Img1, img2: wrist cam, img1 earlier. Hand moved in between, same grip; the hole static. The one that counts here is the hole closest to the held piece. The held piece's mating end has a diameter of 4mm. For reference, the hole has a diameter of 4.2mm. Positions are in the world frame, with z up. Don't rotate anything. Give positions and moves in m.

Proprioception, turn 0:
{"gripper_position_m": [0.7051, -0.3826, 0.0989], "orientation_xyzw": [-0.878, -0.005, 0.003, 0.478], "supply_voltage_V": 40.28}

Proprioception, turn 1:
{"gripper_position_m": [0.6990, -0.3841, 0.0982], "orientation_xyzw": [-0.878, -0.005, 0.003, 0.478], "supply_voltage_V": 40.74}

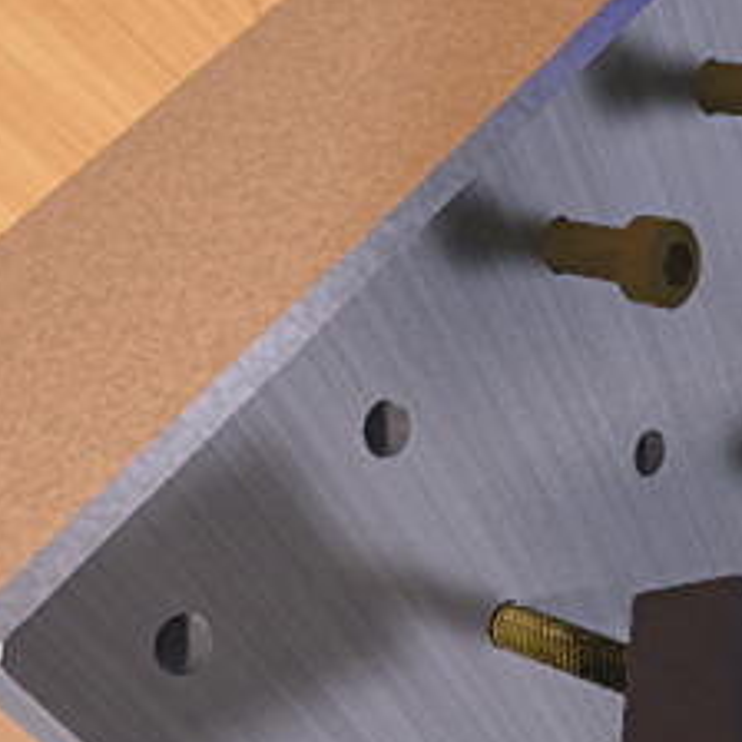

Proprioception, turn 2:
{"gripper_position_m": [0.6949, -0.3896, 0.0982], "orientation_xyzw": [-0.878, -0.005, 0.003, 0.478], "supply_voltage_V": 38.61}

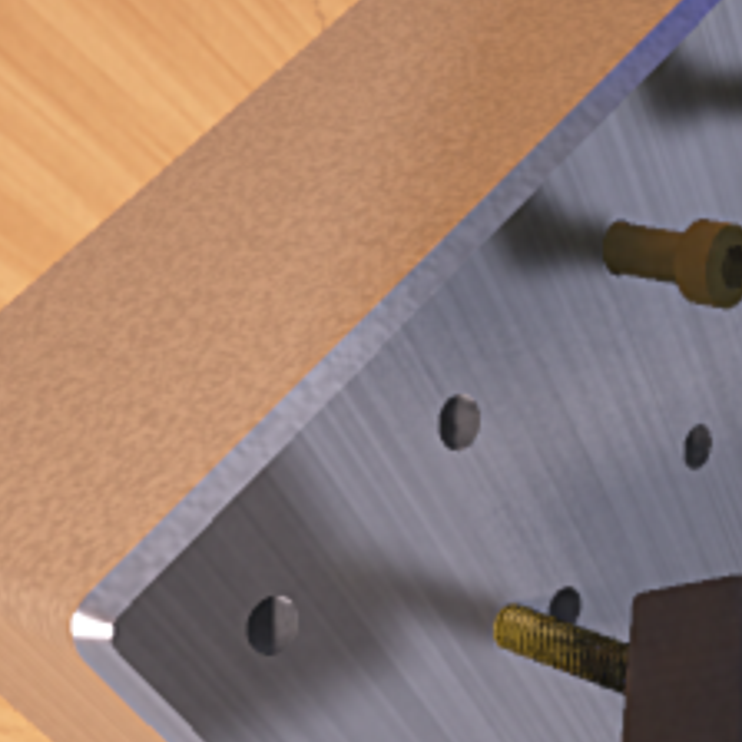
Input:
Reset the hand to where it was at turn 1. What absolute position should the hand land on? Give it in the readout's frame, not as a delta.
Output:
[0.6990, -0.3841, 0.0982]

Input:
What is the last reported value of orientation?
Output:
[-0.878, -0.005, 0.003, 0.478]
